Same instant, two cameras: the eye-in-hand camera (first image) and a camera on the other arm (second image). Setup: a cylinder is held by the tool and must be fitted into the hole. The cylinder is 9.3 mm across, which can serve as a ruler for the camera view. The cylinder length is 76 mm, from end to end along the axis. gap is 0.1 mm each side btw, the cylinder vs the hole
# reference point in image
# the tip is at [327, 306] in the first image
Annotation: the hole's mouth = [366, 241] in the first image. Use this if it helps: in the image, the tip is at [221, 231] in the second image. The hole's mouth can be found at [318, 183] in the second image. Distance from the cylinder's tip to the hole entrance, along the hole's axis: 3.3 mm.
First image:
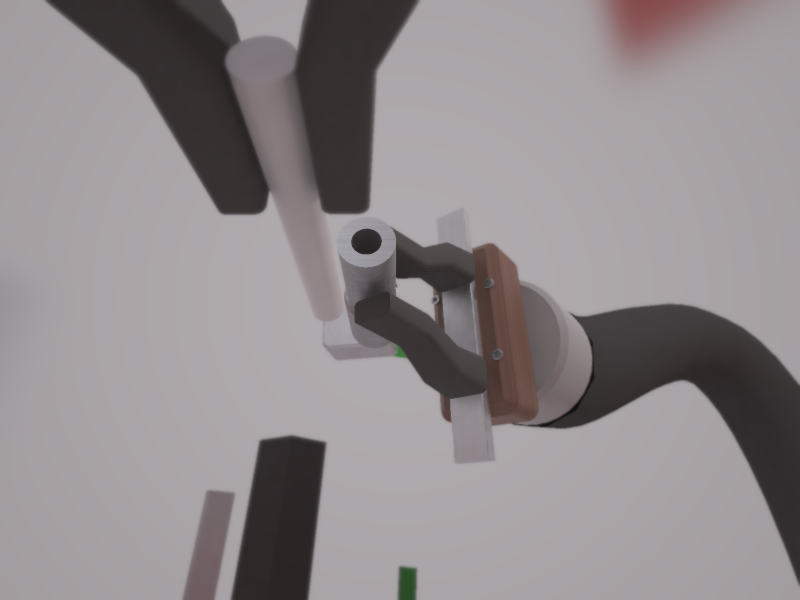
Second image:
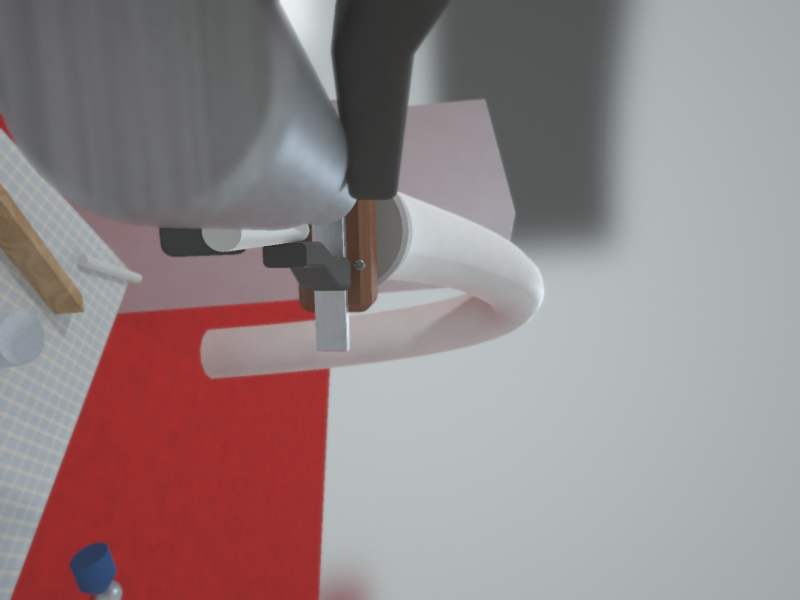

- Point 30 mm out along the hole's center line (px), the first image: [360, 176]
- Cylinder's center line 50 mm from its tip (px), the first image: [296, 188]
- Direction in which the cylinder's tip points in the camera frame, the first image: [-0.03, 0.44, 0.90]
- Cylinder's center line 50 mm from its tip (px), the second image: [280, 230]
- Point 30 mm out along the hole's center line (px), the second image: [336, 194]
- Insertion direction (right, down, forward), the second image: [0.00, 0.14, -0.99]
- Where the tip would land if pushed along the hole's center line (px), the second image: [216, 231]
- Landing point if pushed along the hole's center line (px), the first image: [329, 311]
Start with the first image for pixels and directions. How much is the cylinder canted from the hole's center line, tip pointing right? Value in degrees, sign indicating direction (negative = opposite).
-1
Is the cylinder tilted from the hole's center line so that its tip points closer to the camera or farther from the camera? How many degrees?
Closer, 1 degree
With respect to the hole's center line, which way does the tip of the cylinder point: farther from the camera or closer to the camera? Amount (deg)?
Closer, 1 degree
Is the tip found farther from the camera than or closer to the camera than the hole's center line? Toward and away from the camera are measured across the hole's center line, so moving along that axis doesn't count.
Closer
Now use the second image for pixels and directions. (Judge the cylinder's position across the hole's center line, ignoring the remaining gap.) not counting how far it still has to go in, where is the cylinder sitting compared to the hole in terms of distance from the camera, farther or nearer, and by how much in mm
farther, 21 mm
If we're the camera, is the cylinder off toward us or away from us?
away from us
